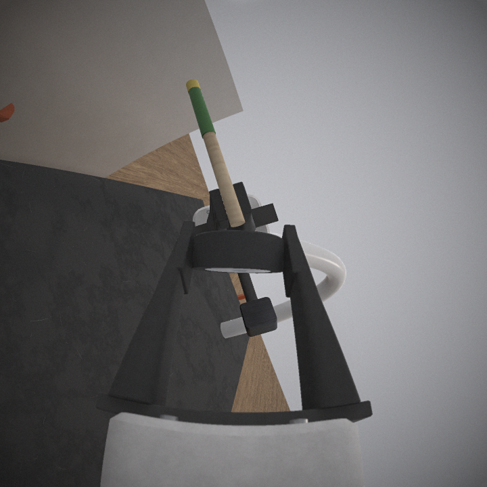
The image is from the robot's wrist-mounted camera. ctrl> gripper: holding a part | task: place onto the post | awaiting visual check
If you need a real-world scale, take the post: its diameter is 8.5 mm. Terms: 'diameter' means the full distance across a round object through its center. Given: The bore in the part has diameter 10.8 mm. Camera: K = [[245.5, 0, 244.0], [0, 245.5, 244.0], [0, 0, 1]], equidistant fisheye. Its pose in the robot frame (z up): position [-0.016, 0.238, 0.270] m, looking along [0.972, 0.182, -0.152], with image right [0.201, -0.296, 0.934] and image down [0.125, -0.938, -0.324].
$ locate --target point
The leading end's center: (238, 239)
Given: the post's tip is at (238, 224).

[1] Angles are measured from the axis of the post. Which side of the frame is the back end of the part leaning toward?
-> Left
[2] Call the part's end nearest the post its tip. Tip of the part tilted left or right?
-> Right
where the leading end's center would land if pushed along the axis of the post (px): (233, 223)
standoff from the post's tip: 9.6 mm
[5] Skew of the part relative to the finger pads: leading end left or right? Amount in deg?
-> 0°
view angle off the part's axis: 79°
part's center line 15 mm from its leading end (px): (237, 267)
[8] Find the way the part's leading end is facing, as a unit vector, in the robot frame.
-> [0.05, 0.95, 0.32]
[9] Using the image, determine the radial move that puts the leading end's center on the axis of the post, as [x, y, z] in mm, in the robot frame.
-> [4.5, 0.0, 1.5]
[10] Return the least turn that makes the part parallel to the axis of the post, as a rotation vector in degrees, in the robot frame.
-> [-19, 0, 3]
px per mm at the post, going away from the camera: 0.5
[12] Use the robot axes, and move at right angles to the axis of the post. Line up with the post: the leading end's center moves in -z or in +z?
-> +z
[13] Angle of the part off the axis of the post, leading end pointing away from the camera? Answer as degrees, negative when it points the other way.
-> 0
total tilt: 19°
